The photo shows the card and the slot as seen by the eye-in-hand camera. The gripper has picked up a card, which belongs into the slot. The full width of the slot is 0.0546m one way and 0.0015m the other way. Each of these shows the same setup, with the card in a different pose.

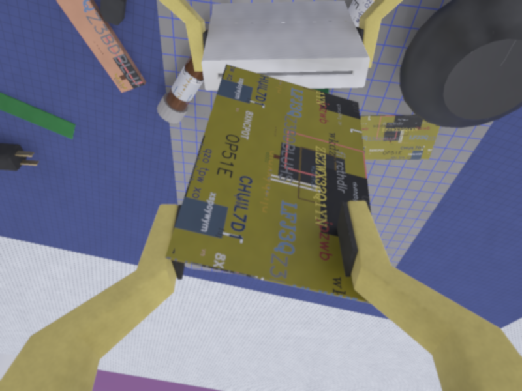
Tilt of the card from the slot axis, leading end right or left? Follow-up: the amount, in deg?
6.7° right
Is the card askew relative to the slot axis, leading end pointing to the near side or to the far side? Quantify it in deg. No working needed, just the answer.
1.3° to the near side
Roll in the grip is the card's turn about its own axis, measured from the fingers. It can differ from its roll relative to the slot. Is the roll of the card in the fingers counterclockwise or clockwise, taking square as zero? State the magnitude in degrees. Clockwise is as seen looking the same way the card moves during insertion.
15.4° clockwise
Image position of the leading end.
(293, 84)
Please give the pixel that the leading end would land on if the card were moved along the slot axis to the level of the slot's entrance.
(292, 74)

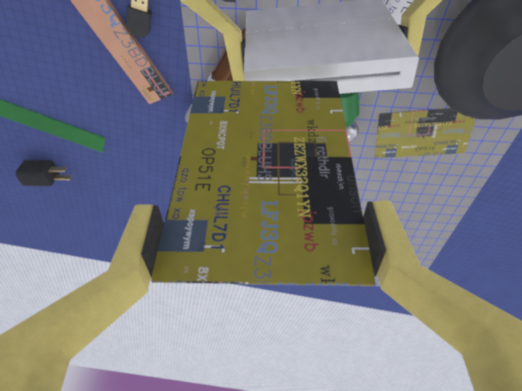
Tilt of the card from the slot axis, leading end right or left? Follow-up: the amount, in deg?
2.5° right
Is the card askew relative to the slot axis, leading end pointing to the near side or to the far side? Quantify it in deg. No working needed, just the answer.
2.8° to the near side
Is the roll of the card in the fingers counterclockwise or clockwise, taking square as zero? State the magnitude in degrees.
0.1° counterclockwise
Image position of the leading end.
(266, 81)
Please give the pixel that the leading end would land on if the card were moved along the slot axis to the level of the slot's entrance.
(266, 79)
